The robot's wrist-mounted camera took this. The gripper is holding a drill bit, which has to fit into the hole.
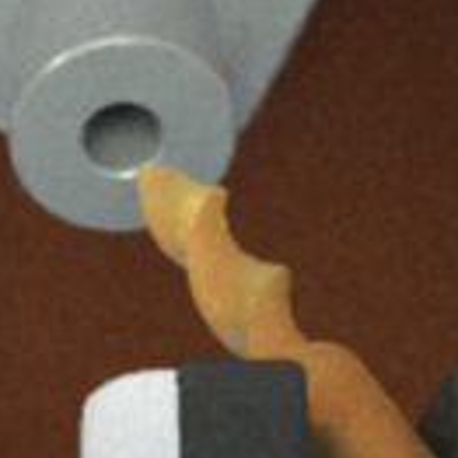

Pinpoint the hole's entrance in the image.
x=122, y=140

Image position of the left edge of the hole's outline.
x=83, y=146

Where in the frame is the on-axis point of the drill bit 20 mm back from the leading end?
x=236, y=280

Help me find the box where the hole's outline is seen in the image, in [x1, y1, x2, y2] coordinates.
[83, 106, 162, 174]

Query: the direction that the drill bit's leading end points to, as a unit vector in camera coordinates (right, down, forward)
[-0.10, -0.46, 0.88]

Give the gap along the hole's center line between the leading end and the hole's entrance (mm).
11.3 mm

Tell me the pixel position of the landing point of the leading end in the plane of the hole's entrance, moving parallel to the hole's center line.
x=163, y=116

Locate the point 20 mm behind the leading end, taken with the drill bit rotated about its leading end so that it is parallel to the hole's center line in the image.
x=192, y=342

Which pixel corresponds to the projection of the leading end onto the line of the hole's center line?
x=129, y=214

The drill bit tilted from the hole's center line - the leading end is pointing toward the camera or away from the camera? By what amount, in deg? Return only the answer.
away, 13 deg

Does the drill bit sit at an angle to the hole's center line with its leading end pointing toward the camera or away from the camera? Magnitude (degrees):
away, 13 deg

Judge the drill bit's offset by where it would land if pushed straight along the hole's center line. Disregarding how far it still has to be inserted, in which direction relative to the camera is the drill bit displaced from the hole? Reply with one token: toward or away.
toward

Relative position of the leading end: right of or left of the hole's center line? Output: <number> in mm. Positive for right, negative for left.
3.7

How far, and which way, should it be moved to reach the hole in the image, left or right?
3.7 mm left

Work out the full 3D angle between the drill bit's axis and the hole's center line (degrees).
17 deg
